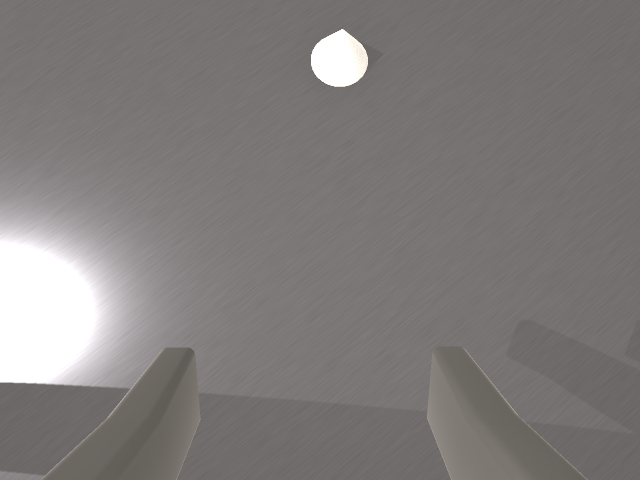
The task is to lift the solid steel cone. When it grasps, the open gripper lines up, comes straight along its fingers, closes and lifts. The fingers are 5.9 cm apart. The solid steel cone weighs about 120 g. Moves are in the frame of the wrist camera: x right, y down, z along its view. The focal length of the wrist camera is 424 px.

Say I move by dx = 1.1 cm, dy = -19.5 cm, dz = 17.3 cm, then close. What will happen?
The fingers miss it, and close on air.
